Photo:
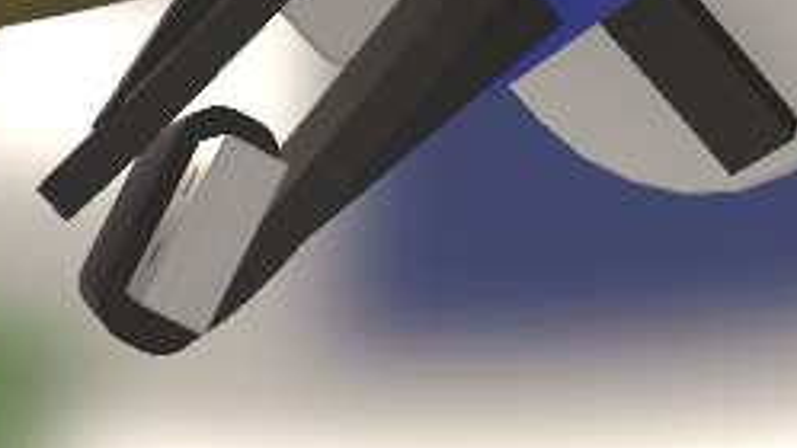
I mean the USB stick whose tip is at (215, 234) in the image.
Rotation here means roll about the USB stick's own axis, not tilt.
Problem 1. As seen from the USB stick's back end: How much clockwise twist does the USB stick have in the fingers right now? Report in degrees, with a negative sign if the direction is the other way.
19
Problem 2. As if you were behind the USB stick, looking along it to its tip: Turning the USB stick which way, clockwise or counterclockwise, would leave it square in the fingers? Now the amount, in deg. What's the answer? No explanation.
counterclockwise, 19 degrees
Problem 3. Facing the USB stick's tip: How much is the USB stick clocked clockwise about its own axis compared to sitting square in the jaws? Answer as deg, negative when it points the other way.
-19
